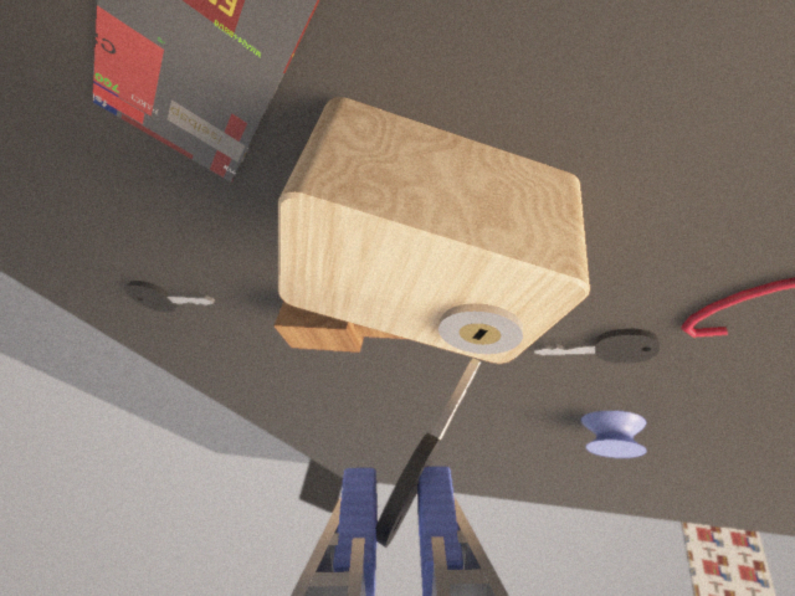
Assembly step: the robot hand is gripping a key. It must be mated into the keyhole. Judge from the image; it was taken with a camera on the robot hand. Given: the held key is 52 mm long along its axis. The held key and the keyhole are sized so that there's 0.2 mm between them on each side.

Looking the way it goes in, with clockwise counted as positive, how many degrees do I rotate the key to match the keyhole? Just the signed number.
+14
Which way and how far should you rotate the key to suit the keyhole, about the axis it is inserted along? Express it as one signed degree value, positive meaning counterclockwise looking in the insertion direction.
-14°
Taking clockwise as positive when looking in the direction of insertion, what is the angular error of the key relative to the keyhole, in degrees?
-14°
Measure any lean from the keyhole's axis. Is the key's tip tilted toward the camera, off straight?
No.
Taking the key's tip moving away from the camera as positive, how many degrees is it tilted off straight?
7°
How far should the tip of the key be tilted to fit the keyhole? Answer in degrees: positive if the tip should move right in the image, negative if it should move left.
-19°
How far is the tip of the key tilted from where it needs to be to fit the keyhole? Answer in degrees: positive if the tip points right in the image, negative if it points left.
+19°
